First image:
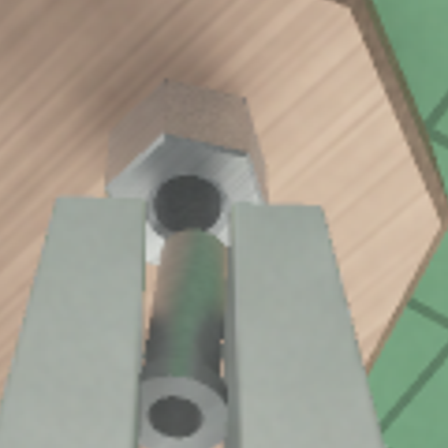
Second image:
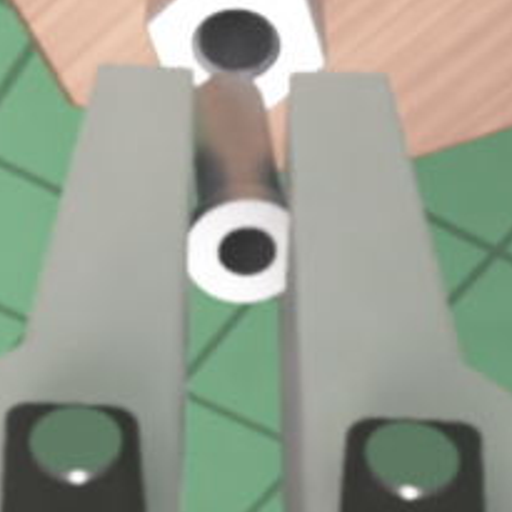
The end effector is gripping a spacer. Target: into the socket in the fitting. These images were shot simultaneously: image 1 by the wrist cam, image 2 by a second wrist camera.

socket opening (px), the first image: [187, 209]
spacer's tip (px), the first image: [194, 258]
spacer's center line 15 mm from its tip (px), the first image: [180, 377]
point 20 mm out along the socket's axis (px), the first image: [187, 335]
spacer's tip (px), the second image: [227, 104]
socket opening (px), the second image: [236, 45]
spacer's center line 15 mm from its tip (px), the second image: [241, 214]
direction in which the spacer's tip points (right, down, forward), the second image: [-0.02, -0.42, 0.91]
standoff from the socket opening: 8 mm
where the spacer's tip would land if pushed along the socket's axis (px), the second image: [228, 44]
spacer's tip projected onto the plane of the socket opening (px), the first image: [194, 209]
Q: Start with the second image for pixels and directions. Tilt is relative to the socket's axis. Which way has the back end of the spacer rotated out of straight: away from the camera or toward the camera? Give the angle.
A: Toward the camera, 6.2°
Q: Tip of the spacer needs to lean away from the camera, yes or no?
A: No
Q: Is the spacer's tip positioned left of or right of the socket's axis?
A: left
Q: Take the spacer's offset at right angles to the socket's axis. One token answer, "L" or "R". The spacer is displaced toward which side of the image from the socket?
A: L
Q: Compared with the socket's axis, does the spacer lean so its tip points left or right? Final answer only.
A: left
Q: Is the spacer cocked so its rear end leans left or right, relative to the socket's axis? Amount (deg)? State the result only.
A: right, 4.4°
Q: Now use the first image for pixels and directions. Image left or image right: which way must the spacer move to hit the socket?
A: Image left
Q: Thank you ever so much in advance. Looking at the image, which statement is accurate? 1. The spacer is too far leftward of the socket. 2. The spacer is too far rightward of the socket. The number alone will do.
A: 2
